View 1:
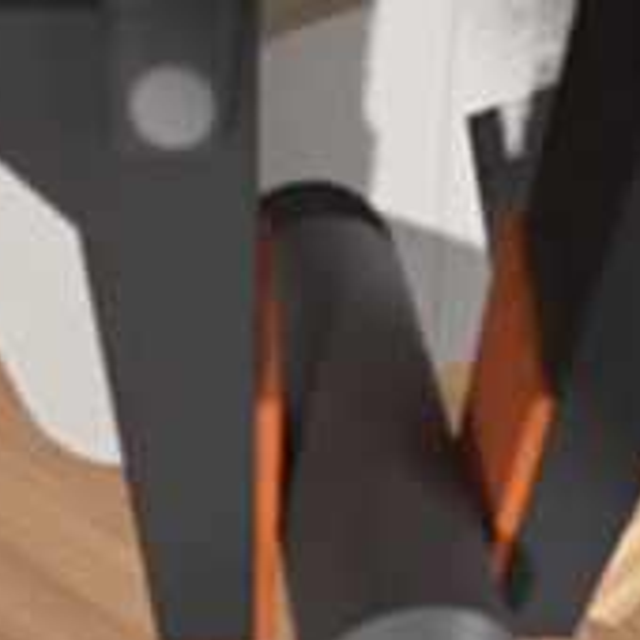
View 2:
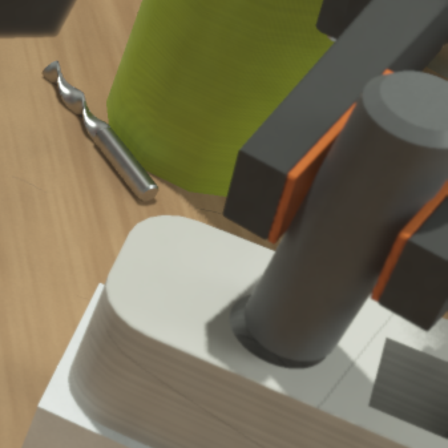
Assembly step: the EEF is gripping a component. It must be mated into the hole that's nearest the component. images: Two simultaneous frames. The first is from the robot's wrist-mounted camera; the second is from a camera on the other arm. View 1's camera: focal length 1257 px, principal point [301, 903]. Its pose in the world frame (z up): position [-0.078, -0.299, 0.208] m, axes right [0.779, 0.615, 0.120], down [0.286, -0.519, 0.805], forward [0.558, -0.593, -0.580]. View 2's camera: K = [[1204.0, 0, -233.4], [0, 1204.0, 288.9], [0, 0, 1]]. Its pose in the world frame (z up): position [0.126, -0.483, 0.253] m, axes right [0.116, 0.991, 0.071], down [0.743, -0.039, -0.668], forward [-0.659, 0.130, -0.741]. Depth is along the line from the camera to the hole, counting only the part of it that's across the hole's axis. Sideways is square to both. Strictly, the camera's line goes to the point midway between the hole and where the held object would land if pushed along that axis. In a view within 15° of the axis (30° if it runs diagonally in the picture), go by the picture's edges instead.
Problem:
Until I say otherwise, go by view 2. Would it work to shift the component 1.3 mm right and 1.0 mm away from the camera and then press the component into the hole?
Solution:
Not yet. That move goes the wrong way. Swing the component's back end 3° away from the camera, pivoting on its tip. Shift the component 1.3 mm left and 1.0 mm away from the camera. Then slide it straight in.
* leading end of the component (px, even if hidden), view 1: [320, 291]
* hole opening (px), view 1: [305, 276]
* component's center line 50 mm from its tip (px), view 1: [394, 609]
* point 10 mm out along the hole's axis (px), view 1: [317, 324]
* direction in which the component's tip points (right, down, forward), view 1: [-0.12, -0.83, 0.54]
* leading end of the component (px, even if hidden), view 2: [287, 330]
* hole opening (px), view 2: [279, 330]
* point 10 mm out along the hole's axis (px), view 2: [298, 298]
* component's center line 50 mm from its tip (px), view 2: [394, 152]
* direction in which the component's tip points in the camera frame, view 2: [-0.04, 0.64, 0.77]
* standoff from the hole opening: 1.9 mm
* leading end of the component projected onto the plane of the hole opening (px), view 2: [283, 336]
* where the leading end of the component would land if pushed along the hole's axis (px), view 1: [318, 282]
